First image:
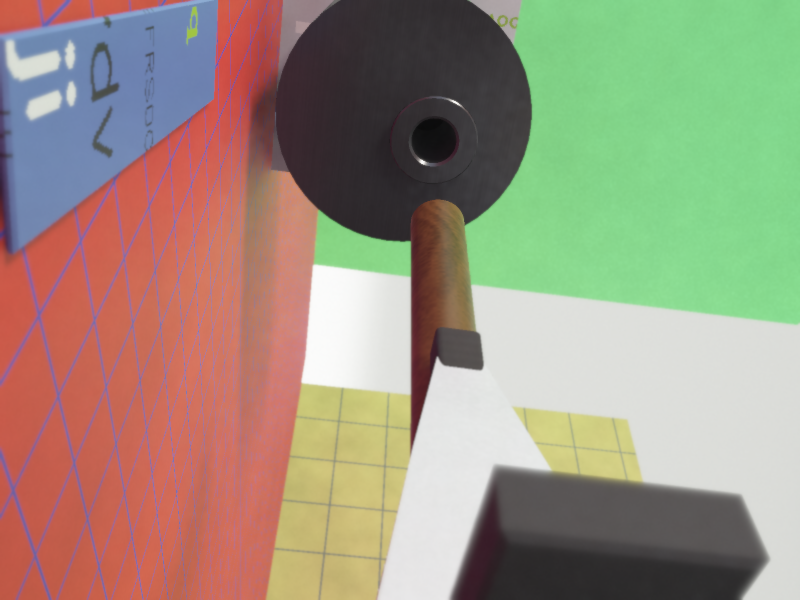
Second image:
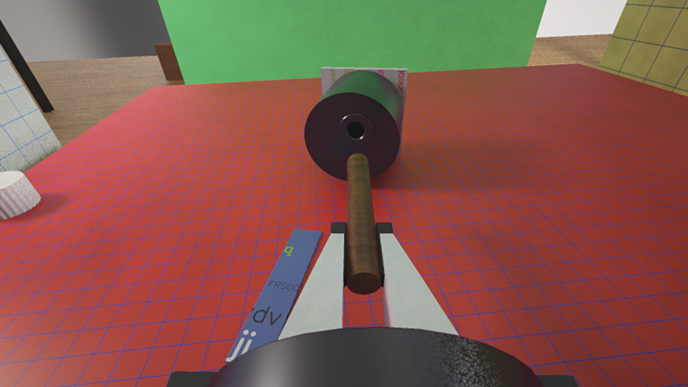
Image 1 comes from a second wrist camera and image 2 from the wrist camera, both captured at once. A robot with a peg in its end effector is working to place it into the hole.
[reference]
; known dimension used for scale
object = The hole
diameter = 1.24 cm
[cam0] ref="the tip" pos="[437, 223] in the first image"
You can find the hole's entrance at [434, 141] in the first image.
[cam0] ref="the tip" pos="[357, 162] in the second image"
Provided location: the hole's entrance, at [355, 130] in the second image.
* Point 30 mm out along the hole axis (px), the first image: [440, 171]
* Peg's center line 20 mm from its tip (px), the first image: [440, 271]
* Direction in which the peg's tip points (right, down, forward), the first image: [0.01, -0.58, 0.81]
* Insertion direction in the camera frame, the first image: [-0.01, -0.42, 0.91]
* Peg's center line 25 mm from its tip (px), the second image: [359, 186]
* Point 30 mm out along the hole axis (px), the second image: [347, 150]
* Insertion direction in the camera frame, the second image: [0.20, -0.57, 0.80]
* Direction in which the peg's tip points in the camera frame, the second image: [0.01, -0.58, 0.81]
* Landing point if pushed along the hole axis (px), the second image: [367, 131]
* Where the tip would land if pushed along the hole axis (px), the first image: [428, 171]

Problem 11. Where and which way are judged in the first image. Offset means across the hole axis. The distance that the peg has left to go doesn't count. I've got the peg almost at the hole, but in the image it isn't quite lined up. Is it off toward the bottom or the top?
bottom

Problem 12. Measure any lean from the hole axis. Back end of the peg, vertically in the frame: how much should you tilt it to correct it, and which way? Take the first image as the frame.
11°, up

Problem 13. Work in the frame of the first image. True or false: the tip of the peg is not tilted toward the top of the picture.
False

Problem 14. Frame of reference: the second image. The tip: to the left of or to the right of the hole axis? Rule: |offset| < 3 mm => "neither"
Right

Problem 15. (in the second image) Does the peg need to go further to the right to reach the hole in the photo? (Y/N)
N
